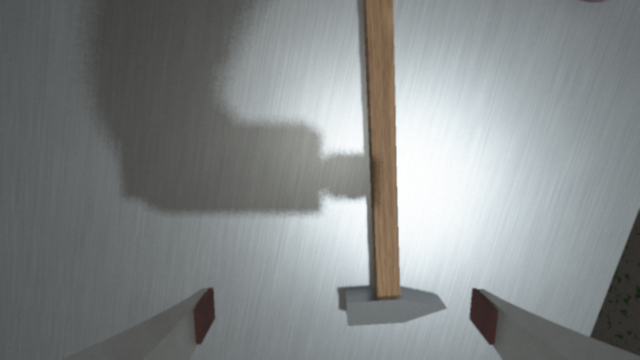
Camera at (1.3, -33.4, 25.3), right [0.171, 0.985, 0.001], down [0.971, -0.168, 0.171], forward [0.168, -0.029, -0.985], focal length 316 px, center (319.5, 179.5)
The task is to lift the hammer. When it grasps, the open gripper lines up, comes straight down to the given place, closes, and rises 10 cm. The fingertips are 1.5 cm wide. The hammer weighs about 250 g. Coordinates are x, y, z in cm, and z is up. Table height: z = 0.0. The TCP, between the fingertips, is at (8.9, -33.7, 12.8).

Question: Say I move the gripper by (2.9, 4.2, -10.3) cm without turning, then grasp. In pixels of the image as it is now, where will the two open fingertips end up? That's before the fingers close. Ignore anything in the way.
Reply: (321, 254) and (465, 254)

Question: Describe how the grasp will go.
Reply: The fingers miss it, and close on air.
